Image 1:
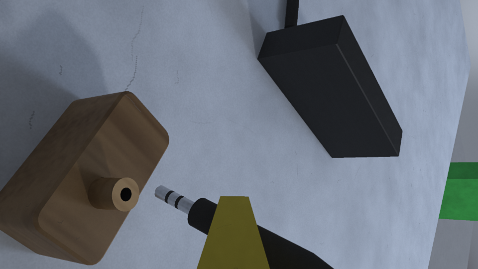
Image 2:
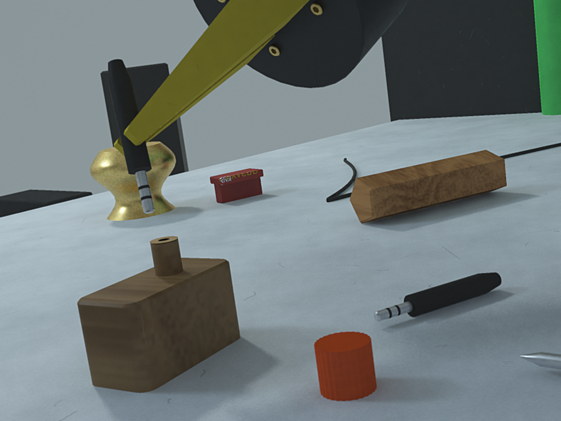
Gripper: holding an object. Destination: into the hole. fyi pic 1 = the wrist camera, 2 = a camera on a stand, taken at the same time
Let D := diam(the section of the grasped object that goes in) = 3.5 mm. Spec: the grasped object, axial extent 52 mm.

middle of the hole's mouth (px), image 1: [125, 194]
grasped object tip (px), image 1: [158, 190]
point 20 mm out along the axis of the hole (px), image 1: [178, 196]
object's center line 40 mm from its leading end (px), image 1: [288, 260]
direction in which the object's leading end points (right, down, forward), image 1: [-0.80, -0.31, 0.51]
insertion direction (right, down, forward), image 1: [-0.80, 0.05, 0.60]
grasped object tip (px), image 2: [149, 212]
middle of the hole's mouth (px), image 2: [163, 239]
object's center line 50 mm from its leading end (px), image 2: [116, 66]
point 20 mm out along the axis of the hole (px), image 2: [153, 178]
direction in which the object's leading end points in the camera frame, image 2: [0.24, 0.96, -0.17]
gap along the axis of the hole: 10 mm
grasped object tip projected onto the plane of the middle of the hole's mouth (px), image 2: [154, 241]
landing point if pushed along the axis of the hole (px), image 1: [134, 189]

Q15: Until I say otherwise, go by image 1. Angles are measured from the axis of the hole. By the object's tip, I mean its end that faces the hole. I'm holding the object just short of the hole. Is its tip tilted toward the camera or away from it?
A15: Toward the camera.

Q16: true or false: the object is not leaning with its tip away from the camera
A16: true

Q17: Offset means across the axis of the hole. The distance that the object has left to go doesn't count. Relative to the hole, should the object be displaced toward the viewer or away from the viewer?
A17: Toward the viewer

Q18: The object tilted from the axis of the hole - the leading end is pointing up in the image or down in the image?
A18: up

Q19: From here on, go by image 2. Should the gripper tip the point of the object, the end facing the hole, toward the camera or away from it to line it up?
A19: Away from it
